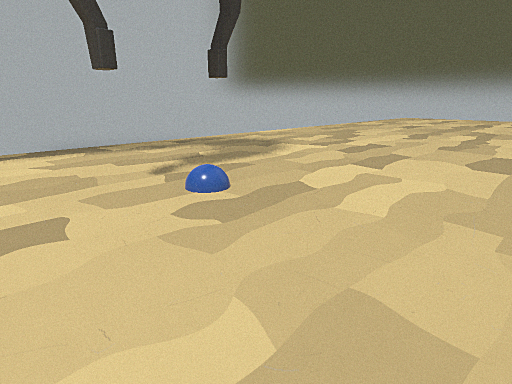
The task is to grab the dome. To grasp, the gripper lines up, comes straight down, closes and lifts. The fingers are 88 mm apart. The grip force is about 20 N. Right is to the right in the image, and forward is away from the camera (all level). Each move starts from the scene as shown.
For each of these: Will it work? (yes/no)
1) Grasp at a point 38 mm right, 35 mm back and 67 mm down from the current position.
no
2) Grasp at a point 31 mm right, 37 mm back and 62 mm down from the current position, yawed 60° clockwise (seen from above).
no
